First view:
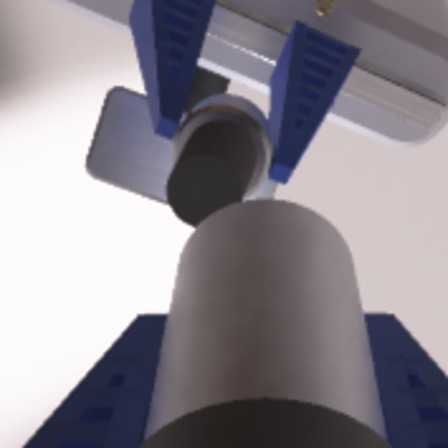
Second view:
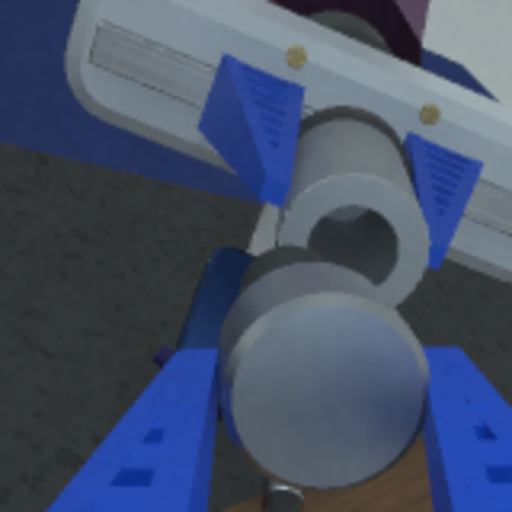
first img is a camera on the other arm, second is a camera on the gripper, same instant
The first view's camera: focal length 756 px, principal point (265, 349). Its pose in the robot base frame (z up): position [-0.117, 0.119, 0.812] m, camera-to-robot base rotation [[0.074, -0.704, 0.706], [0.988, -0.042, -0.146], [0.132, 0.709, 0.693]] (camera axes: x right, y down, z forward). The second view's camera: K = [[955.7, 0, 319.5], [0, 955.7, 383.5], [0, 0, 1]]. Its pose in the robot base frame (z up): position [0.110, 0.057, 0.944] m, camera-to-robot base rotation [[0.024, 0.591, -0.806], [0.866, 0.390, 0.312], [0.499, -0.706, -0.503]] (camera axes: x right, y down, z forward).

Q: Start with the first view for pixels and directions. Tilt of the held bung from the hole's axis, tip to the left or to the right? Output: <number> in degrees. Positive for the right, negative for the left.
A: -4
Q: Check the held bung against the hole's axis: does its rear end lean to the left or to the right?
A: Right
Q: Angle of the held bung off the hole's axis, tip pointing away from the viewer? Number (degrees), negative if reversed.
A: -9
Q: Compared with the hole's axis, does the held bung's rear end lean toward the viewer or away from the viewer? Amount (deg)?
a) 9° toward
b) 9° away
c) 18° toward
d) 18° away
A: b
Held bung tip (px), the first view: (203, 193)
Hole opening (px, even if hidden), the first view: (265, 279)
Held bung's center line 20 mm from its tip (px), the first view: (216, 166)
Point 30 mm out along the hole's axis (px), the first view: (265, 193)
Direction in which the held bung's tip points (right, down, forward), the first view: [-0.05, 0.45, -0.89]
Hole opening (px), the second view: (352, 250)
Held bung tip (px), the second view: (287, 292)
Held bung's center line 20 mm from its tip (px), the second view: (302, 331)
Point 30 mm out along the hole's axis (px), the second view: (362, 319)
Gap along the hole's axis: 27.6 mm
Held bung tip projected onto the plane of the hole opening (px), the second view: (290, 232)
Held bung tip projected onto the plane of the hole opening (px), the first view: (191, 273)
